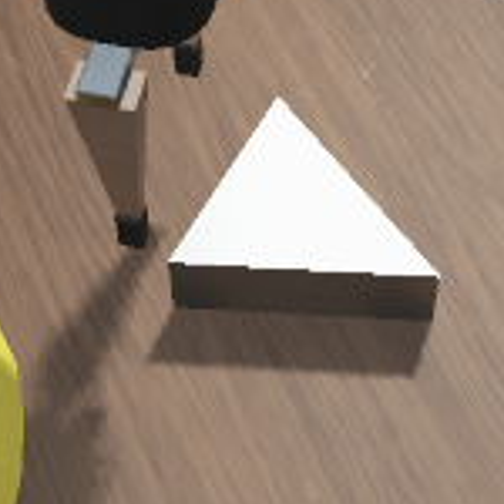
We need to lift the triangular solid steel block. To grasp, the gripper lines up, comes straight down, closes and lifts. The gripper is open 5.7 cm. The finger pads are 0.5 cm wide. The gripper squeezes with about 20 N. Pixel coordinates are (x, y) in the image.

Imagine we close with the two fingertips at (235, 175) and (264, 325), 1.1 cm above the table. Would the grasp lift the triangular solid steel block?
No
